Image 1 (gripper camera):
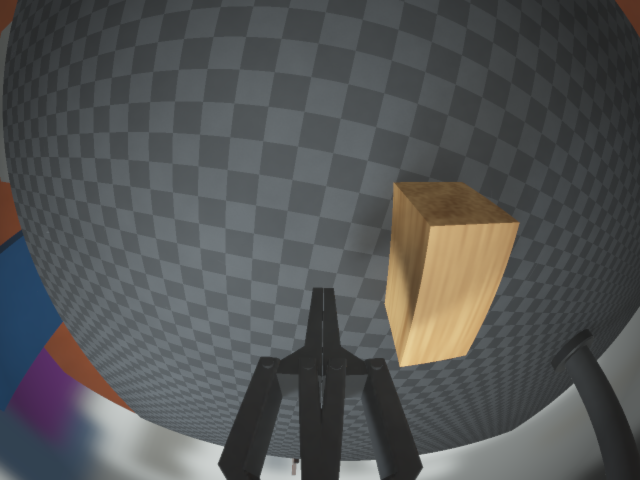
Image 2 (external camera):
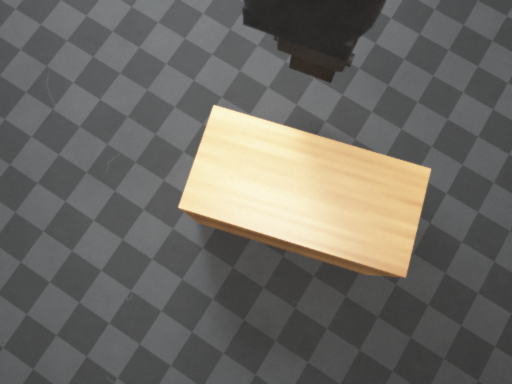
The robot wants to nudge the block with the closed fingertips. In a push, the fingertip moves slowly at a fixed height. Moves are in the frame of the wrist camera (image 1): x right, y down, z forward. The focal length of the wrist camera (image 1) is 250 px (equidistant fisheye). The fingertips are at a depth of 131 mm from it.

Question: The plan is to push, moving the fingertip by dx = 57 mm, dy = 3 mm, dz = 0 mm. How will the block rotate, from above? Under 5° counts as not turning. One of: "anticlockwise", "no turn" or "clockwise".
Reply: anticlockwise

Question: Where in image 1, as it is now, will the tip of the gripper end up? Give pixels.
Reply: (423, 303)

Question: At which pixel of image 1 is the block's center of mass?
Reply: (437, 275)
